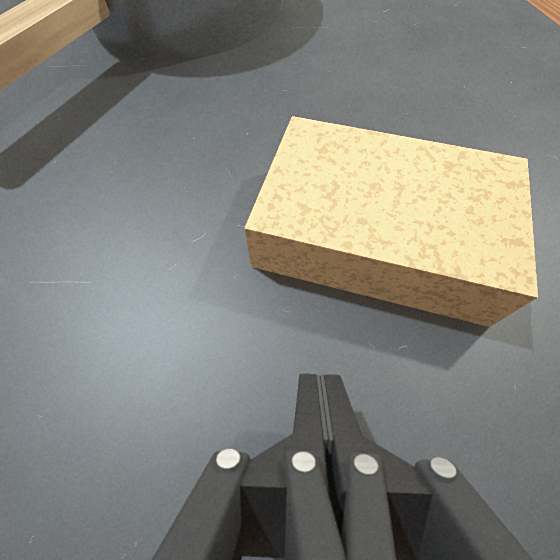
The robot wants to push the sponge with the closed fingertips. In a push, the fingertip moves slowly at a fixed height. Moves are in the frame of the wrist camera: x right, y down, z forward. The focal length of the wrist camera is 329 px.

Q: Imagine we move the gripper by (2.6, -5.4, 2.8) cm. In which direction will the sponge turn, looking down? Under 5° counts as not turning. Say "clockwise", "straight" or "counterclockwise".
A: straight
